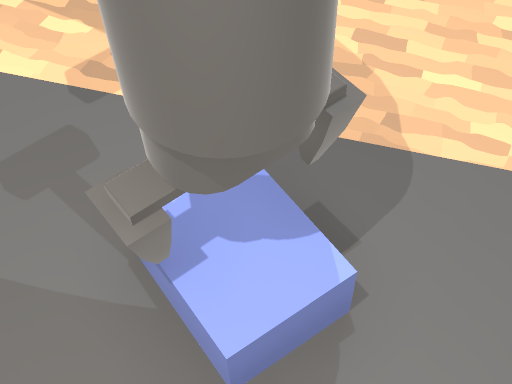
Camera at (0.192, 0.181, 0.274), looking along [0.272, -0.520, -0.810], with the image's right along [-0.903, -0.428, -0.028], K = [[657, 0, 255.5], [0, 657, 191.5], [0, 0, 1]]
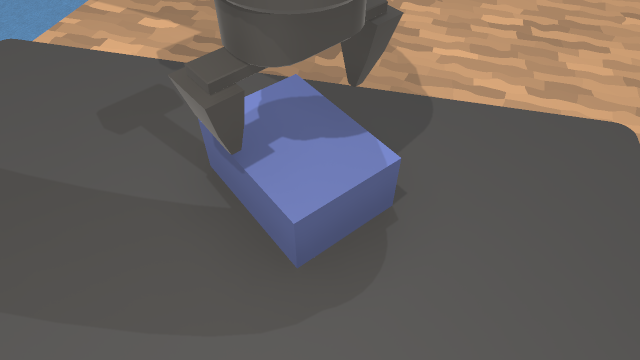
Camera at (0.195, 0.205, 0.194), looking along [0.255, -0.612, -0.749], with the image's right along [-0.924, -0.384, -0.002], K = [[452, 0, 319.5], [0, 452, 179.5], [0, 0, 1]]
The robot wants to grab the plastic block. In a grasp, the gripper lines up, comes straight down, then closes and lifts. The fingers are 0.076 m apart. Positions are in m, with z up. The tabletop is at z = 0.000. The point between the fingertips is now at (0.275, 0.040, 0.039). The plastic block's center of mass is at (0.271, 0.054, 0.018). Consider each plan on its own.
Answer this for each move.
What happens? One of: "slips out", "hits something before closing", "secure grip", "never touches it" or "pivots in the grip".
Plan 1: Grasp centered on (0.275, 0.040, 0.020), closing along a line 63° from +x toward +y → hits something before closing
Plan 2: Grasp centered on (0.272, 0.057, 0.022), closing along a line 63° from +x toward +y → secure grip
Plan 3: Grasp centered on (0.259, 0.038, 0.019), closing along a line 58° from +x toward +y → hits something before closing
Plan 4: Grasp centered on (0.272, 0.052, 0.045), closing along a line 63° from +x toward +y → never touches it
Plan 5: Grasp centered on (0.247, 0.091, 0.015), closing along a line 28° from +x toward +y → slips out
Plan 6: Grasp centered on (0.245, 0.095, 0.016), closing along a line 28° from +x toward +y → slips out
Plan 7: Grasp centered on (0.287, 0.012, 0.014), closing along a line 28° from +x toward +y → slips out
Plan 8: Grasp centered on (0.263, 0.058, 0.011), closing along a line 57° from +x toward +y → secure grip
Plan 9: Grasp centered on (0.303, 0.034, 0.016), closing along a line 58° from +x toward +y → secure grip
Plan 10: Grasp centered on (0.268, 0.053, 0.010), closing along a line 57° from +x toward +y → secure grip
